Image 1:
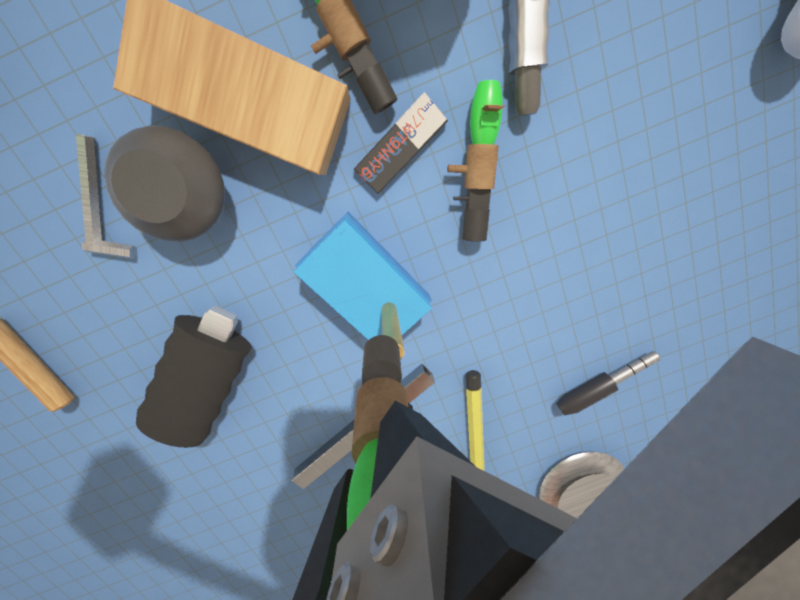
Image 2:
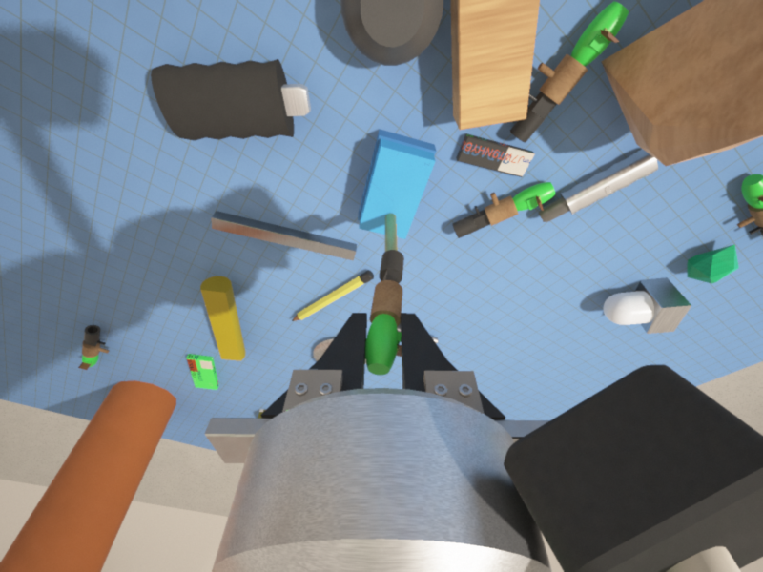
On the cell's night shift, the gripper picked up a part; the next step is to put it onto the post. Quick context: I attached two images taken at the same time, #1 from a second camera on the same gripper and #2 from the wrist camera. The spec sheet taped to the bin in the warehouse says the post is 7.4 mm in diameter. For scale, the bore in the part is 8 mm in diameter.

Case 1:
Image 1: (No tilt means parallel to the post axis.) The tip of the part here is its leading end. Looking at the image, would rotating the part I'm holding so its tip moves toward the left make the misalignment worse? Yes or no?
No
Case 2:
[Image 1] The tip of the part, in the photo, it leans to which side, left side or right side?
right
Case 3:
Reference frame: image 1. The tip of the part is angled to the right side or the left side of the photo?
It is angled to the right side.
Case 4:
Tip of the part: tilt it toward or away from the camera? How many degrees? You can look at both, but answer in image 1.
Away, 6°
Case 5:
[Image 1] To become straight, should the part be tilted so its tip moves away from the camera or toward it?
It should be tilted so its tip moves away from the camera.
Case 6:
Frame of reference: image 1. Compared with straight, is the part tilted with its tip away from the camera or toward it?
It's tilted with its tip toward the camera.
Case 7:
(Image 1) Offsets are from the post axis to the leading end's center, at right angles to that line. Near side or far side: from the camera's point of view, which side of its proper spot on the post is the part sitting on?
Near side
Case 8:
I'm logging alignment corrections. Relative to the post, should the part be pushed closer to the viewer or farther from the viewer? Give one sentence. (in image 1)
It should be pushed farther from the viewer.
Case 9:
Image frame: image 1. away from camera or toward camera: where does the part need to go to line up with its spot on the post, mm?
away from camera, 4.0 mm
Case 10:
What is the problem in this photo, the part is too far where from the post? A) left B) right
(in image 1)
A
